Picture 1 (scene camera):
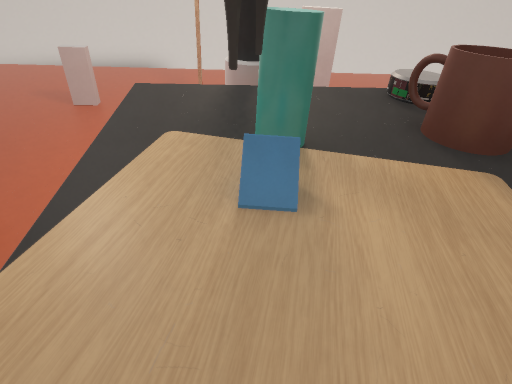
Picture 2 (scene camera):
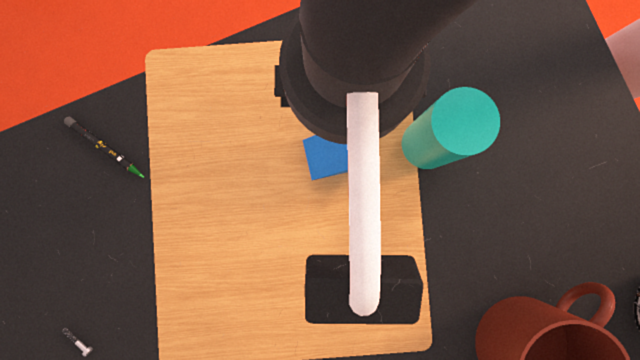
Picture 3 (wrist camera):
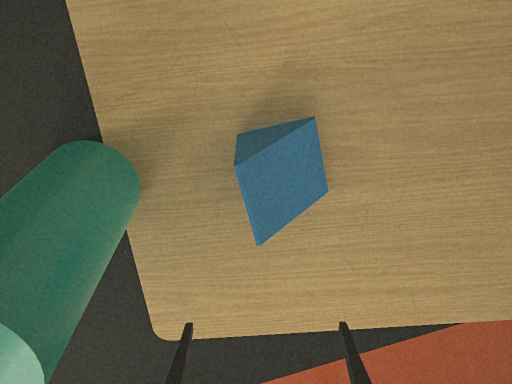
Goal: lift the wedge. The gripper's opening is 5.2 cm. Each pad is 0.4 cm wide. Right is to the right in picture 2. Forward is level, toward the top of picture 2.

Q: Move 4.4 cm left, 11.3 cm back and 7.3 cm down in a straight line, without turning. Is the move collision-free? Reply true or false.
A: true
